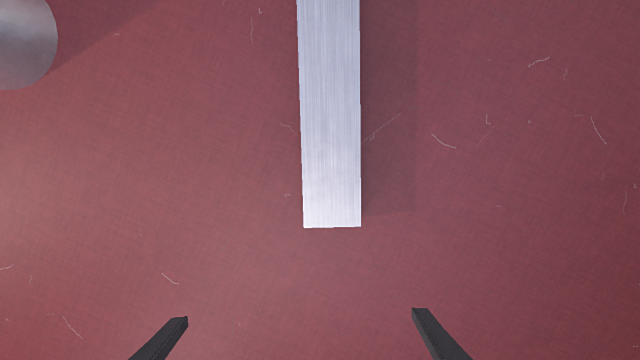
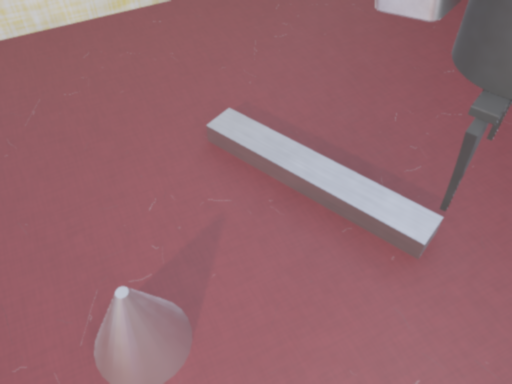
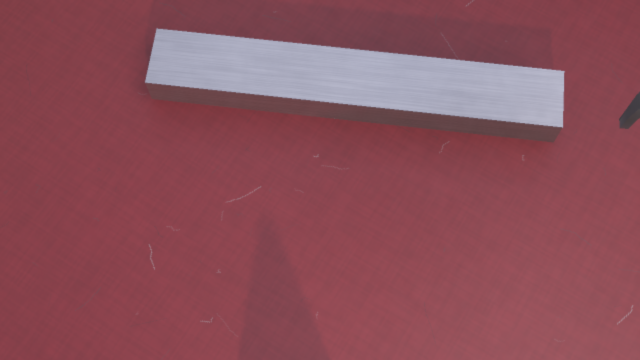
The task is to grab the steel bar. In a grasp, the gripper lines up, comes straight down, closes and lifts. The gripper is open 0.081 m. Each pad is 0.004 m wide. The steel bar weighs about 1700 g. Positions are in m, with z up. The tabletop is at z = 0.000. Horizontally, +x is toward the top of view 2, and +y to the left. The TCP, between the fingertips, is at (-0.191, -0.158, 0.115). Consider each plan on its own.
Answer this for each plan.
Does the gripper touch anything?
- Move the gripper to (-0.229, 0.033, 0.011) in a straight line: Yes
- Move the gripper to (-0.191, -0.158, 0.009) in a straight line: No
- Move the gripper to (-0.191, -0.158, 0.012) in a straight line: No
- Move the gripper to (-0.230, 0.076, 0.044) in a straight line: Yes
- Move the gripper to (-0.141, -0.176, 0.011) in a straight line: Yes
